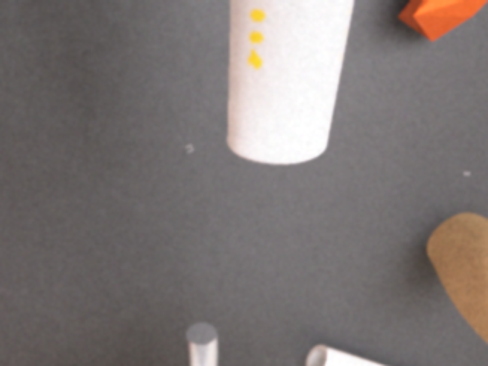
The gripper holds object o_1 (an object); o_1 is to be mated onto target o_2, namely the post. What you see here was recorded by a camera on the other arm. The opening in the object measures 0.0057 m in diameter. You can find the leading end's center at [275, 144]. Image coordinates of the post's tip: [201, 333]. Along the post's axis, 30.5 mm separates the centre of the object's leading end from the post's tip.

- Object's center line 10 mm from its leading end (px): [287, 38]
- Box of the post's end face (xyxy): [186, 322, 216, 345]

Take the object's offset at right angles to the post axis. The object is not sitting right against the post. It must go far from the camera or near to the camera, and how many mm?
Near to the camera, by 2.8 mm.

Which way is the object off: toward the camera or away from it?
Away from the camera, 2.8 mm.
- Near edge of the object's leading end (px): [278, 164]
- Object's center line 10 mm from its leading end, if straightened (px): [287, 39]

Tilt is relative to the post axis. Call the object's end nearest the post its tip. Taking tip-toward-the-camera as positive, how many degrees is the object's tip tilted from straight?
3 degrees
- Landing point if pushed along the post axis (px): [256, 323]
